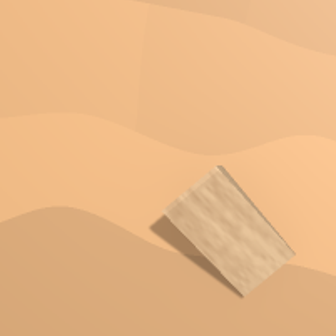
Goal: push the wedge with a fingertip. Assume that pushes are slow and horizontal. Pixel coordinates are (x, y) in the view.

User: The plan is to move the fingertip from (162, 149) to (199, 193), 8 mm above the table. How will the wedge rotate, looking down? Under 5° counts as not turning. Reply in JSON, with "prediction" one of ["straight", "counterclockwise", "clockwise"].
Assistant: {"prediction": "straight"}
